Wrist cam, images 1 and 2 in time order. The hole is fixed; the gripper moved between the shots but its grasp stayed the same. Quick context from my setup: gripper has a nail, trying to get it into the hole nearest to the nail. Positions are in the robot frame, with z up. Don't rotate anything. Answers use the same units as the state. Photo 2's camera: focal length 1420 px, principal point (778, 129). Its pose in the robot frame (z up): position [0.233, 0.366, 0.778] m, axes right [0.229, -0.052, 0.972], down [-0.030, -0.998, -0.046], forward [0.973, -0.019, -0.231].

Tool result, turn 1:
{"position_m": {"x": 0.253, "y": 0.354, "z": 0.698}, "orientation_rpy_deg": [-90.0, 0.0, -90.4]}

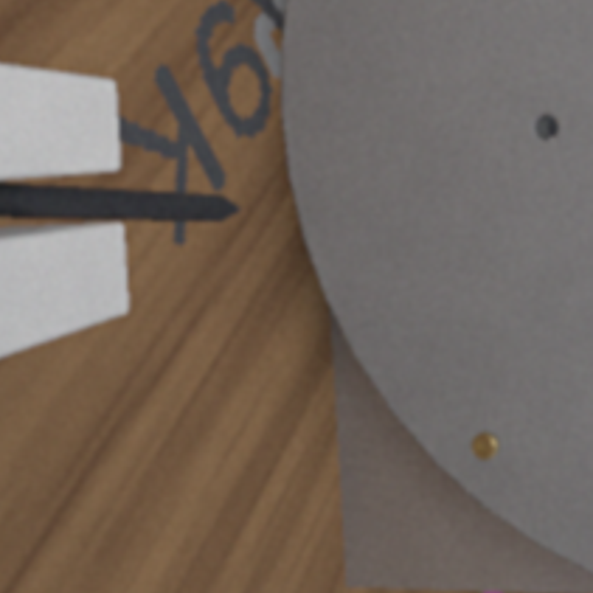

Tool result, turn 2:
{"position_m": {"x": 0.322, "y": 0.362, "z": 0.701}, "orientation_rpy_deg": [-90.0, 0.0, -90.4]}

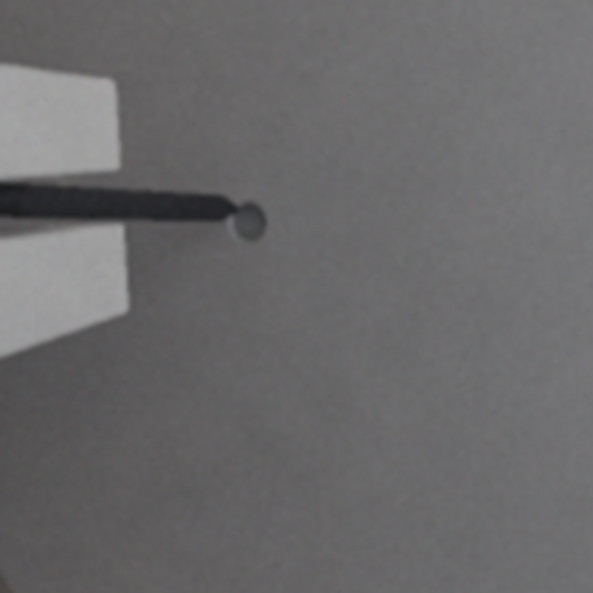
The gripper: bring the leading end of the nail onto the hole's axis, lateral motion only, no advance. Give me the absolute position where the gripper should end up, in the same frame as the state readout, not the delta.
{"x": 0.322, "y": 0.361, "z": 0.701}
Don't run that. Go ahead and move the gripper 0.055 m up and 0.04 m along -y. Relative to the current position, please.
{"x": 0.000, "y": -0.040, "z": 0.055}
